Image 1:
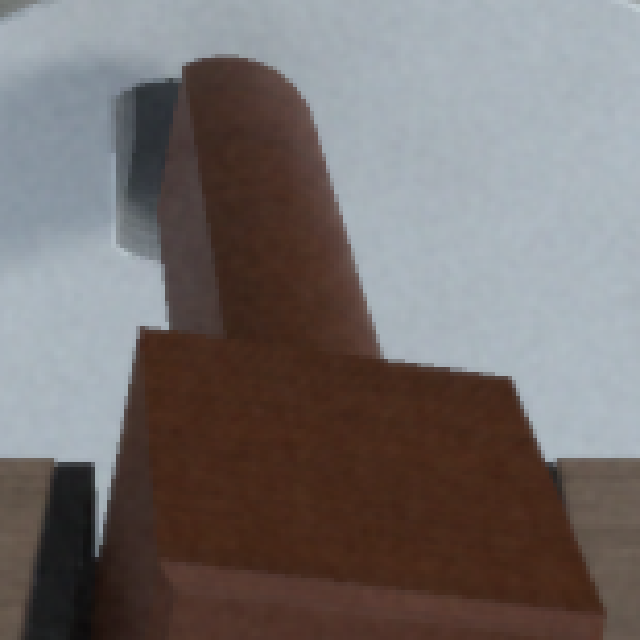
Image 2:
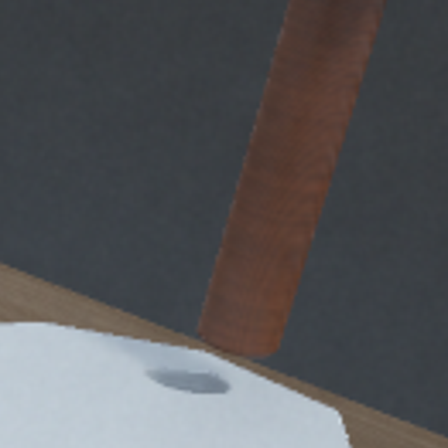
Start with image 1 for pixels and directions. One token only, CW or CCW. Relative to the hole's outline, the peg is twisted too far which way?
CW

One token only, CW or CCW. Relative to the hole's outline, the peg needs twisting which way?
CCW

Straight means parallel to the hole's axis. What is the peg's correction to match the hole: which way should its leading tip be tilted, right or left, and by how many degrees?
Right, 5.1 degrees

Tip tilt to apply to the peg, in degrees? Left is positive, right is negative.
-5.1°

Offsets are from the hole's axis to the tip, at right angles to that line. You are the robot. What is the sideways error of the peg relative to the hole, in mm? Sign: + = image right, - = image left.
+3.8 mm

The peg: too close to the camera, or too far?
Too close
